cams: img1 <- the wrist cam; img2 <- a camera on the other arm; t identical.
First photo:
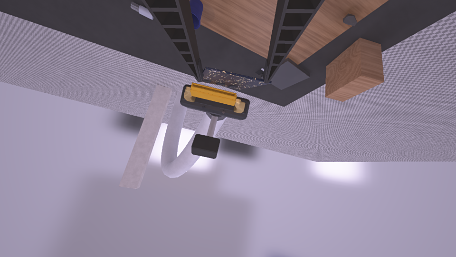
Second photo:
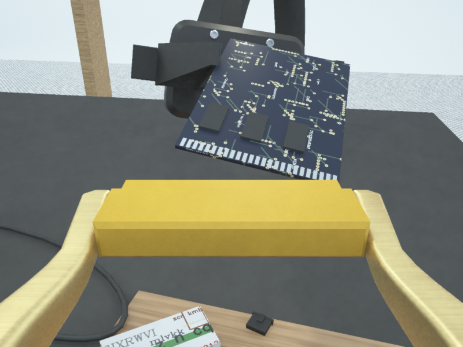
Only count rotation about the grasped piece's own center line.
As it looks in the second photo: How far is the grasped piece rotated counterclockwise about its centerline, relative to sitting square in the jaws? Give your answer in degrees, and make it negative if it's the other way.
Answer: +7
